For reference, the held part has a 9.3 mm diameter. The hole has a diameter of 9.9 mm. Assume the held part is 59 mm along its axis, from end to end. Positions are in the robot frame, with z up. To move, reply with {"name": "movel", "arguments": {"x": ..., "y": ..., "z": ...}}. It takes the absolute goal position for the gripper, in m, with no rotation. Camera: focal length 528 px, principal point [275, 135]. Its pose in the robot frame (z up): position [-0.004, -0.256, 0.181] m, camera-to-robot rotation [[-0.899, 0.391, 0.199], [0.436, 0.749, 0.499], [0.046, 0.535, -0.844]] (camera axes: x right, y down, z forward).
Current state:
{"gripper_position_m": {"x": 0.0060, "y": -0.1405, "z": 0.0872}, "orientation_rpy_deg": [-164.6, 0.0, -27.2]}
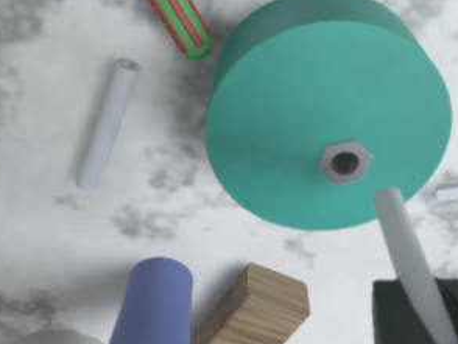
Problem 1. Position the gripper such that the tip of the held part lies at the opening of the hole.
{"name": "movel", "arguments": {"x": 0.0152, "y": -0.1454, "z": 0.0684}}
